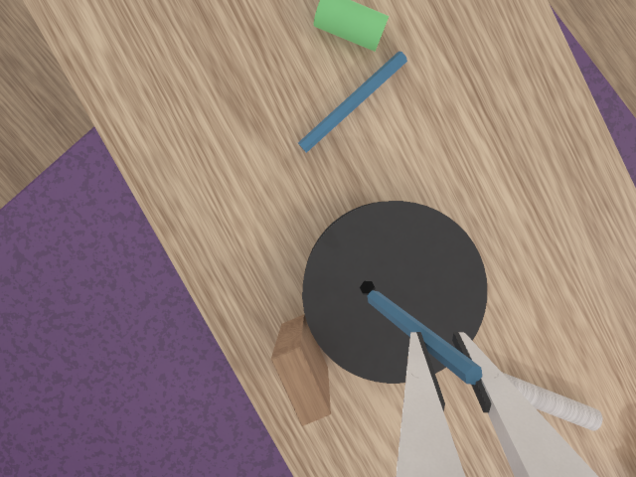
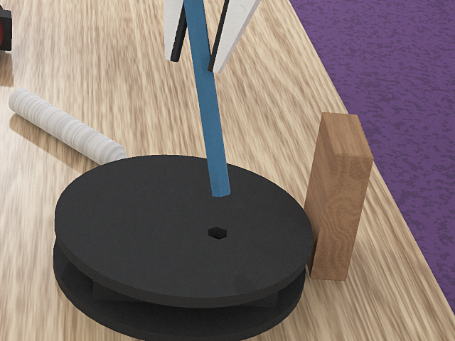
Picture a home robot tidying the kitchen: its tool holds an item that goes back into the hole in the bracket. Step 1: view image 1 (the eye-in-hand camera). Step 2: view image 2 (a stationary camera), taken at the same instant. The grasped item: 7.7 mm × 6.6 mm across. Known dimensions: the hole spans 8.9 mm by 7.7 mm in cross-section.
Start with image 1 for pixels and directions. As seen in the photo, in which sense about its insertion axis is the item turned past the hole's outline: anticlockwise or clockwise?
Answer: clockwise

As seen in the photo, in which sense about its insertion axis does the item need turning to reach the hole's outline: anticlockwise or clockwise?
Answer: anticlockwise

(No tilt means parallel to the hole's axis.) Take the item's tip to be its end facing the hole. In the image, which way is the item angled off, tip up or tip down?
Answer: Tip up

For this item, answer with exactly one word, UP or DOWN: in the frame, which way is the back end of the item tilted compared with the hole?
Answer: DOWN

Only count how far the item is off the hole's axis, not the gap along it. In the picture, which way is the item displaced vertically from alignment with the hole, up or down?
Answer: Down

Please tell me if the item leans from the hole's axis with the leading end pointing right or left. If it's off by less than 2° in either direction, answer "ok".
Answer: left

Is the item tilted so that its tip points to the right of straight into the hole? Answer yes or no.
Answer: no

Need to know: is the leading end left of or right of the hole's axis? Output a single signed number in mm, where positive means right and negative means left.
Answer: 1
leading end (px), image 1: (373, 297)
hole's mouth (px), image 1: (367, 288)
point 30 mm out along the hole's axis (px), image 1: (374, 300)
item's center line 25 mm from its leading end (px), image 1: (397, 316)
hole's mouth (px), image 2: (217, 233)
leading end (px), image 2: (221, 193)
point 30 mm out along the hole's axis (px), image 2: (227, 166)
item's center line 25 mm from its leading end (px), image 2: (212, 131)
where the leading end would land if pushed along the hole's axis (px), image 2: (216, 230)
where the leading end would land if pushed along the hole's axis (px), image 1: (369, 290)
